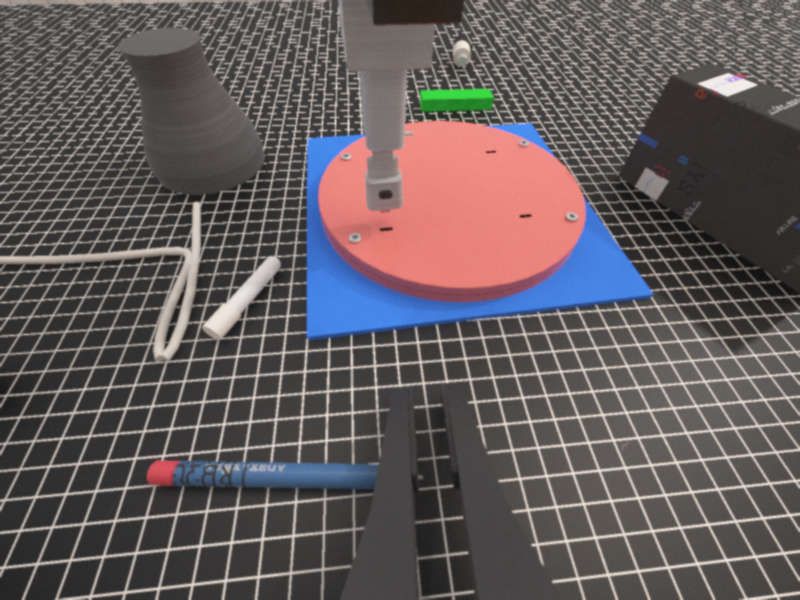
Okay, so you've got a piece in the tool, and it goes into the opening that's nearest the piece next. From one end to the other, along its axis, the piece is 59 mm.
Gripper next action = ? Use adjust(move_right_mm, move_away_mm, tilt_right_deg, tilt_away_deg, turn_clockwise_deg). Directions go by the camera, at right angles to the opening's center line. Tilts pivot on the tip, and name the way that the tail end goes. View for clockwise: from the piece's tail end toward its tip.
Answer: adjust(0.3, -3.5, 1, 0, 0)
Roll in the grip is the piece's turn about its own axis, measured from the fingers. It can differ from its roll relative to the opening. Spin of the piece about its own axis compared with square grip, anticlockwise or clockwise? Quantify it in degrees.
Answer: 0.0°
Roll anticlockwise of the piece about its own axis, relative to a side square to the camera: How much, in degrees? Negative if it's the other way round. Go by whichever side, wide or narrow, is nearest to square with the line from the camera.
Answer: 5.2
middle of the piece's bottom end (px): (385, 211)
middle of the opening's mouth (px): (386, 229)
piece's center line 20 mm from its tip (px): (383, 178)
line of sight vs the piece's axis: 50.5°
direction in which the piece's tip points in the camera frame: [0.01, 0.62, 0.78]
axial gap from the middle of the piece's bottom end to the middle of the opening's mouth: 9.2 mm
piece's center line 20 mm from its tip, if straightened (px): (384, 178)
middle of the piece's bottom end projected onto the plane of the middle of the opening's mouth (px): (385, 224)
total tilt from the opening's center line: 1.0°
